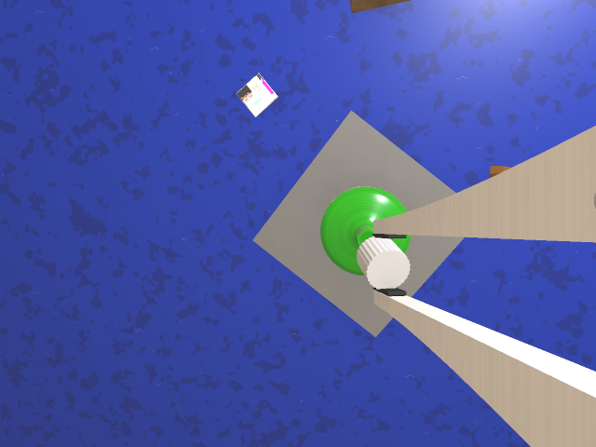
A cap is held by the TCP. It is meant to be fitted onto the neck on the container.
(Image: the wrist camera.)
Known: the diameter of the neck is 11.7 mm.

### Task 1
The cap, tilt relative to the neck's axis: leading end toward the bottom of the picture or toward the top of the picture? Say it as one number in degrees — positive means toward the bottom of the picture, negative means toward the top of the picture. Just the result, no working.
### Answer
-14
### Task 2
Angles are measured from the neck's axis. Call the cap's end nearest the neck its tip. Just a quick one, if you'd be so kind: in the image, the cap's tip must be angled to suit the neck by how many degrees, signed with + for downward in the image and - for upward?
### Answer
+14°
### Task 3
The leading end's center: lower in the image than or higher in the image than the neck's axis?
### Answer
Higher
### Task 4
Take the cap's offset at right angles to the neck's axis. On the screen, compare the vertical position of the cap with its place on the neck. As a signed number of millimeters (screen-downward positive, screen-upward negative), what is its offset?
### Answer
-2 mm
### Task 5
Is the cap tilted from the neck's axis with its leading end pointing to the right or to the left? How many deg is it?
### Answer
Left, 14°
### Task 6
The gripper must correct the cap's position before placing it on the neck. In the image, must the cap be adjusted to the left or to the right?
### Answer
To the left
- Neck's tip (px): (367, 240)
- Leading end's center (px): (376, 254)
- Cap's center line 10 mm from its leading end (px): (384, 265)
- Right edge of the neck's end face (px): (378, 240)
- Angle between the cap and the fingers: 22°
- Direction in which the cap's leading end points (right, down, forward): [-0.14, -0.36, 0.92]
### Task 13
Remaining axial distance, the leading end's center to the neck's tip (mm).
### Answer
Hard to tell when looking along the axis: probably 44 to 66 mm. A look from the side would settle it.
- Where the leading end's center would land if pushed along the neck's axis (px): (369, 236)
